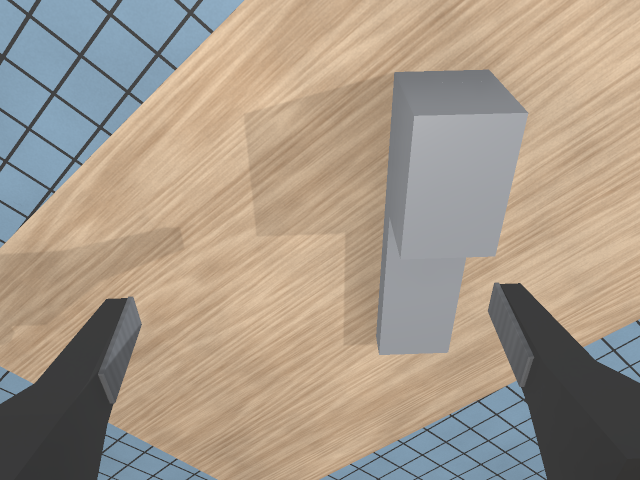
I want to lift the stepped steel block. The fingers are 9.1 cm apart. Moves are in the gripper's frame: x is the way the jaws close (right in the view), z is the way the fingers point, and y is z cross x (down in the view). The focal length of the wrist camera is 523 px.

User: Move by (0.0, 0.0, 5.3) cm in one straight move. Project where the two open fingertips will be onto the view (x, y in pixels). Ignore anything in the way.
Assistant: (177, 201) and (444, 191)

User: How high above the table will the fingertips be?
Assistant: 2.0 cm

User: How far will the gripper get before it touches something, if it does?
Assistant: About 3.7 cm
